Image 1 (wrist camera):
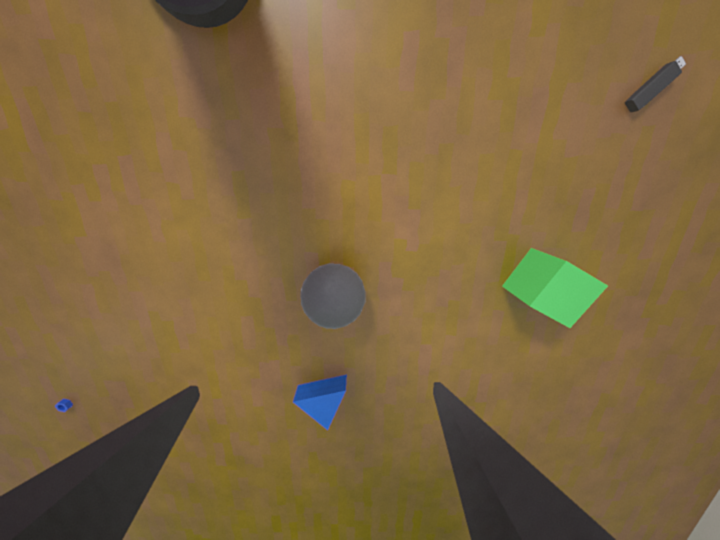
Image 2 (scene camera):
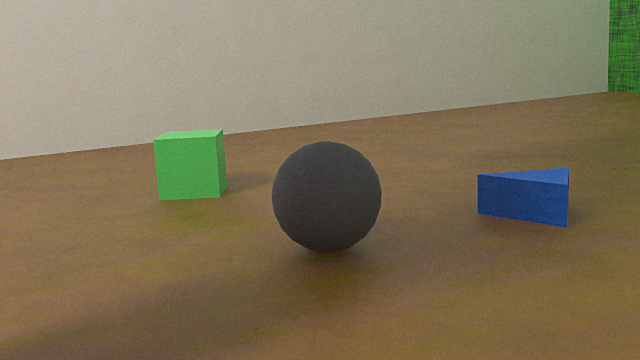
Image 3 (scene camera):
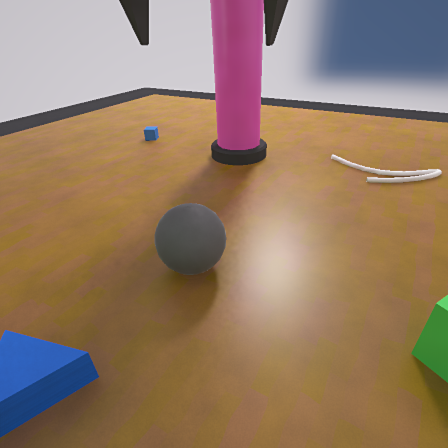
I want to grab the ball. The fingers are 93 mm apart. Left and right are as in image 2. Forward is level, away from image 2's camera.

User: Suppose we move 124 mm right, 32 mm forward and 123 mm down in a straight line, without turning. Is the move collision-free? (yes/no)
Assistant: yes
